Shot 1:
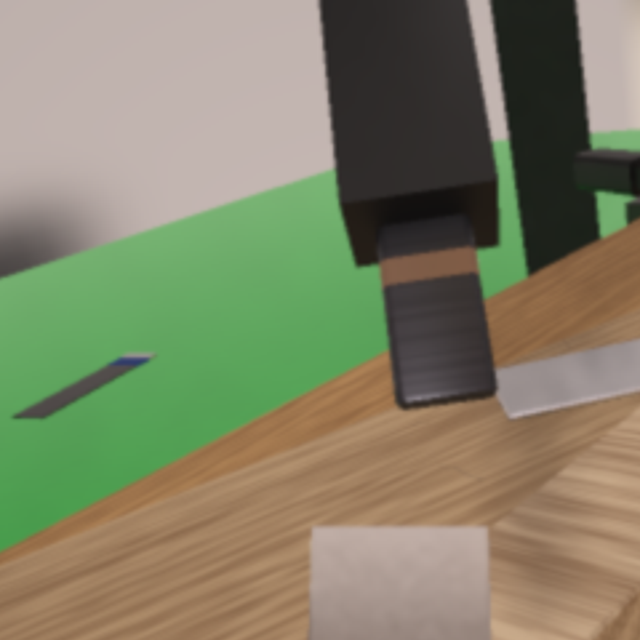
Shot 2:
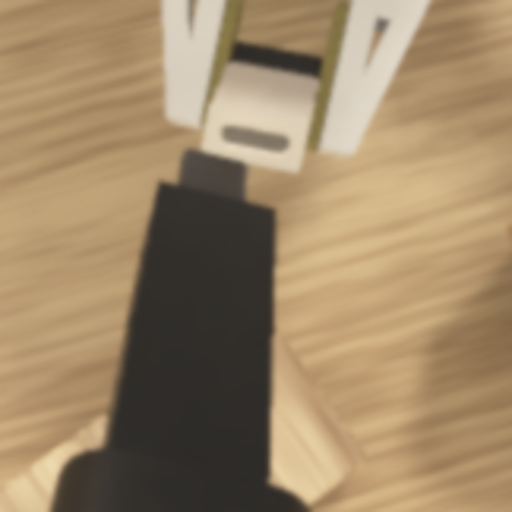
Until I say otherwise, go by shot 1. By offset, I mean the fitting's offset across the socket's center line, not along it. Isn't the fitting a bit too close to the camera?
Yes

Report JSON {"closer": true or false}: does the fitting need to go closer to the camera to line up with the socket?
{"closer": false}

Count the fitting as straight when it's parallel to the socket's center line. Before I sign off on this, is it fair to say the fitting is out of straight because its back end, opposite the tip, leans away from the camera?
Yes

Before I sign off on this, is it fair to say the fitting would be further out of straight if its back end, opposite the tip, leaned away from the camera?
Yes

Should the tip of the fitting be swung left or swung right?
It should be swung left.

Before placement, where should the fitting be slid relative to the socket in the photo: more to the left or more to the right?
It should be slid more to the left.
